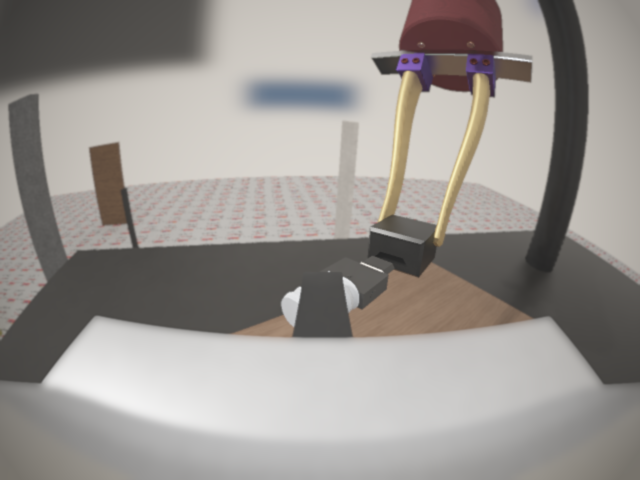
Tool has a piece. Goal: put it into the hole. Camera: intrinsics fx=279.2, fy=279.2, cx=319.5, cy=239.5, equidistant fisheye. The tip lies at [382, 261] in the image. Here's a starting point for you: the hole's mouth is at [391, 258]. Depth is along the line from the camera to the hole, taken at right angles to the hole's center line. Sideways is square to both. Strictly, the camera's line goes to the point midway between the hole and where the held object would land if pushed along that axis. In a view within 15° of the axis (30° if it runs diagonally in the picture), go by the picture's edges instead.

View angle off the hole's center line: 34 deg
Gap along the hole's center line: 6 mm
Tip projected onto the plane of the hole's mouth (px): [387, 256]
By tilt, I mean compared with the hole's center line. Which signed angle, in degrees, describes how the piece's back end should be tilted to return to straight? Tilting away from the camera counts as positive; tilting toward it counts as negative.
-4°
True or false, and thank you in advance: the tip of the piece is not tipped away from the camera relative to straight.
True
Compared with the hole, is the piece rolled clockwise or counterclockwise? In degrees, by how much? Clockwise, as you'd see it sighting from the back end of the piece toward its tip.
Clockwise, 1 deg
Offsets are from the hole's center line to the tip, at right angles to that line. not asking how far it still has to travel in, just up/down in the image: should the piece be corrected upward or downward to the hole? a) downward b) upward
a
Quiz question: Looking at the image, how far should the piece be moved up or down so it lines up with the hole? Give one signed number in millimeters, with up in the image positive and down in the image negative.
-2 mm
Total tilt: 5 deg
